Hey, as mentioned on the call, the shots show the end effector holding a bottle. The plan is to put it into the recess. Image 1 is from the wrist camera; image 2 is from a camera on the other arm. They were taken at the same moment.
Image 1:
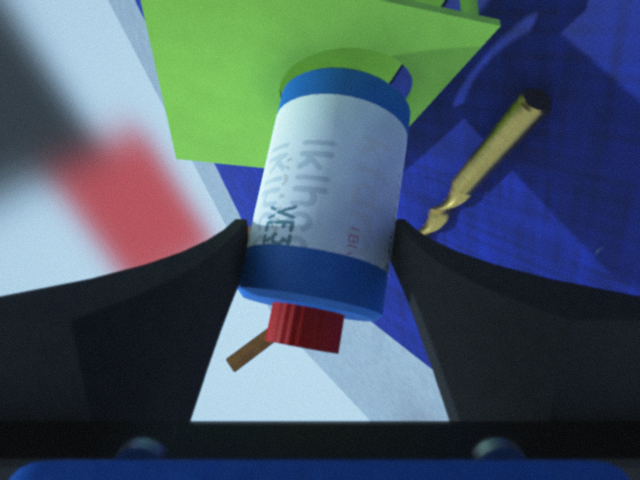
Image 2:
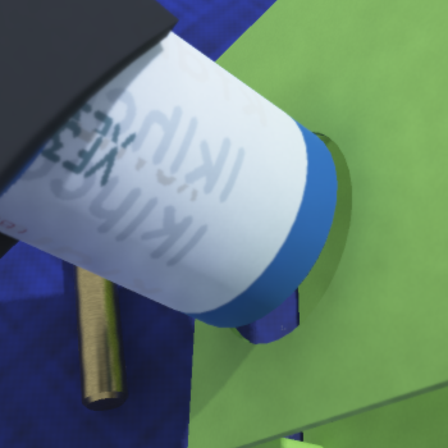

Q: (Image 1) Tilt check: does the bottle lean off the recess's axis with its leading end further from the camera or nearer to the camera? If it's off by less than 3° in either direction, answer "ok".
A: ok
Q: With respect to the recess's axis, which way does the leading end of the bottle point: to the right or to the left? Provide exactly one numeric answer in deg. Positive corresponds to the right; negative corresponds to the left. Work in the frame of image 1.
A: 10
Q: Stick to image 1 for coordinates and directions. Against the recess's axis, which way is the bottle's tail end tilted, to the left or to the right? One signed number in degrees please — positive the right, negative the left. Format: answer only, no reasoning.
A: -10
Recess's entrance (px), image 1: (345, 94)
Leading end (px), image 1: (345, 106)
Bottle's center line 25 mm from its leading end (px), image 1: (334, 168)
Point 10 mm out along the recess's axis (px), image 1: (346, 118)
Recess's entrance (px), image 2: (277, 233)
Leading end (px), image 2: (258, 226)
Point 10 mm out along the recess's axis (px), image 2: (240, 220)
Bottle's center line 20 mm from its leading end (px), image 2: (191, 187)
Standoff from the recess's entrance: 5.2 mm
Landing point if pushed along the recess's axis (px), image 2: (277, 233)
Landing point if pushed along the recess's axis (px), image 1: (345, 94)
